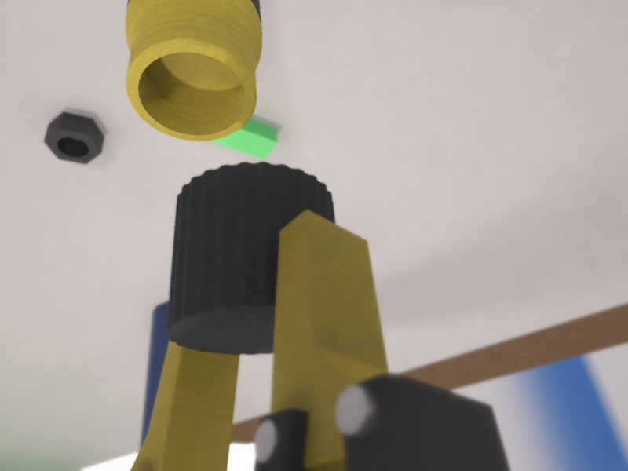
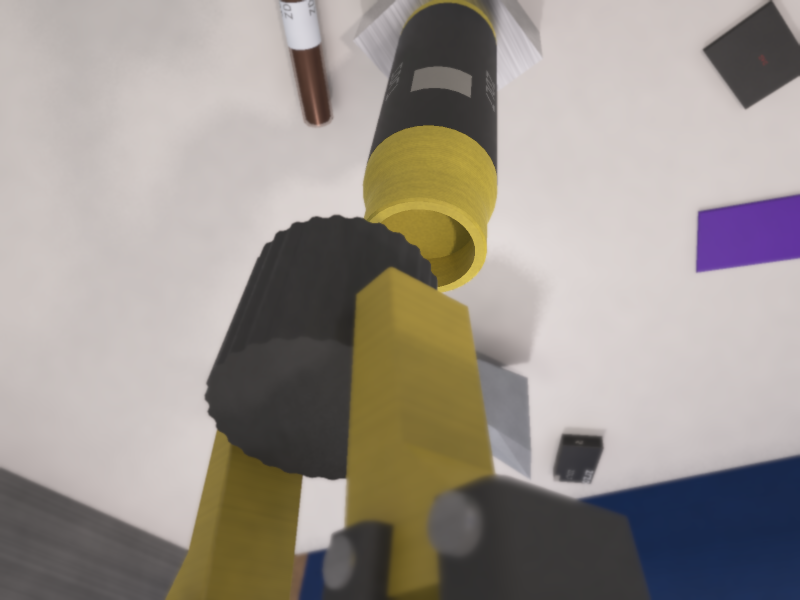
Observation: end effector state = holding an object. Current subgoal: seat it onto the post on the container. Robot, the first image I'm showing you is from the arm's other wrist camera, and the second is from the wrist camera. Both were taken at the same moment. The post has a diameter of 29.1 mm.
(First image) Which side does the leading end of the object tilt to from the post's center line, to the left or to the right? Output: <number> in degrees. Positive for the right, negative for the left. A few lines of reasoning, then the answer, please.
Leading end at (256, 208)
20 mm back along its center line: (257, 293)
If it were straight, that would be at (260, 289)
The difference has a component of 2.4 px to the left
At about 5.01 px/mm, that's 2.4 / 5.01 = 0.5 mm
Its tail end leans asin(0.5 / 20) = 1° that way, so its leading end points to the right
=> 1

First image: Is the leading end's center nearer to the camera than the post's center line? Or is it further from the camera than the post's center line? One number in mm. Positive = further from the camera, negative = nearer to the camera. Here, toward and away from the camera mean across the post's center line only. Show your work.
The first image: leading end at (256, 208), post at (193, 97)
The second image: leading end at (346, 292), post at (422, 251)
Let g be the gap along the axis, d the offset away from the first image's camera, and s the offset to the right in the first image
s ≈ 13.8 mm
In the first image it looks 21.9 mm out along the axis: 0.65 g + 0.75 d - 0.07 s = 21.9
In the second image it looks 9.3 mm out along the axis: 0.68 g - 0.73 d - 0.07 s = 9.3
Solving: g = 24.8 mm, d = 9.0 mm
=> 9.0

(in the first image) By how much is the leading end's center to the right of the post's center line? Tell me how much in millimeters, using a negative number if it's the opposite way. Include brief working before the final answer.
Leading end at (256, 208), post at (193, 97)
Gap along the axis ≈ 24.8 mm
Pushed straight on, it lands at (252, 128)
Its miss has a component of 58.6 px to the right
Scale that way ≈ 4.25 px/mm
Offset = 58.6 / 4.25 = 13.8 mm
=> 13.8

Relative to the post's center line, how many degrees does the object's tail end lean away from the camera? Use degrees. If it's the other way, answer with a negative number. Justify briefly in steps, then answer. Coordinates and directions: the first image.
Leading end at (256, 208)
20 mm back along its center line: (257, 293)
If it were straight, that would be at (260, 289)
The difference has a component of 4.5 px further from the camera
At about 2.25 px/mm, that's 4.5 / 2.25 = 2.0 mm
Its tail end leans asin(2.0 / 20) = 6° that way, so its leading end points nearer to the camera
=> 6
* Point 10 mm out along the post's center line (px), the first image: (191, 128)
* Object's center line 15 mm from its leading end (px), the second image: (333, 351)
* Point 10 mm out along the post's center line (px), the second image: (418, 282)
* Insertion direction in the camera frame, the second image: [0.11, -0.73, 0.68]
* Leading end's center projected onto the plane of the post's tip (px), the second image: (366, 208)

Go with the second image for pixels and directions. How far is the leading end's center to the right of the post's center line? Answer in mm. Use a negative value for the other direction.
-13.7

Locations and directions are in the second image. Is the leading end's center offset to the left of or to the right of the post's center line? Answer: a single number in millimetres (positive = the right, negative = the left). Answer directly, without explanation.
-13.7

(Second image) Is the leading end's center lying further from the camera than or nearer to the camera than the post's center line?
Nearer

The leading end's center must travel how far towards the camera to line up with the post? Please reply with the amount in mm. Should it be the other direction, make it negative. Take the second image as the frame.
-9.1
